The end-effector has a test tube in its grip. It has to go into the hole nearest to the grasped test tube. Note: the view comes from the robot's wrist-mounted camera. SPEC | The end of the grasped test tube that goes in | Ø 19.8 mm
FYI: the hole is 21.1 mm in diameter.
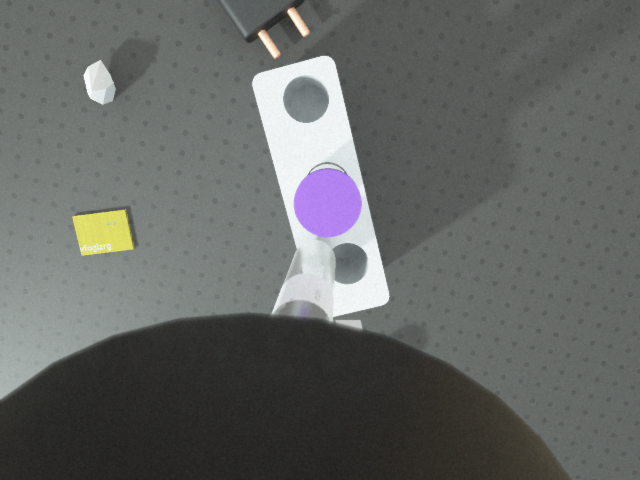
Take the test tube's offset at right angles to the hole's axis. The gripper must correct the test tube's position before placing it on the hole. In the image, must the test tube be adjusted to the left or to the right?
To the right

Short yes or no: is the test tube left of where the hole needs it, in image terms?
Yes

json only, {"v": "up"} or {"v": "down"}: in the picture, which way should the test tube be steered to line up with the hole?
{"v": "down"}

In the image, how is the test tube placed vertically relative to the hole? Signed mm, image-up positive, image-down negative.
+3.8 mm

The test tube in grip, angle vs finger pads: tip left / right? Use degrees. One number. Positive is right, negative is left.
2.5

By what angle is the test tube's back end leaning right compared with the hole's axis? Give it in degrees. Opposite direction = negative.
-1.6

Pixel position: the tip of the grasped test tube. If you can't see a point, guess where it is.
[314, 259]

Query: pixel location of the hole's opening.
[347, 263]

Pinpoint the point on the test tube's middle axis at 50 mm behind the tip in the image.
[307, 294]

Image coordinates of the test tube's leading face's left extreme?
[296, 259]

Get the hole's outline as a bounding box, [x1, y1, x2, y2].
[326, 243, 368, 284]

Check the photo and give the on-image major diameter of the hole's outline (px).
43 px

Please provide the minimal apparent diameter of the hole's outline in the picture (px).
41 px

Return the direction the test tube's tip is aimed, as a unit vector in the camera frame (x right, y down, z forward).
[0.04, -0.22, 0.97]

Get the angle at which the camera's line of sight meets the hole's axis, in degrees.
15.6 degrees

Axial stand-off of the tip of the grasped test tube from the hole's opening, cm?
0.65 cm

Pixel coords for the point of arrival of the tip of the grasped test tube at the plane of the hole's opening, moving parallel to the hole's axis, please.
[315, 256]
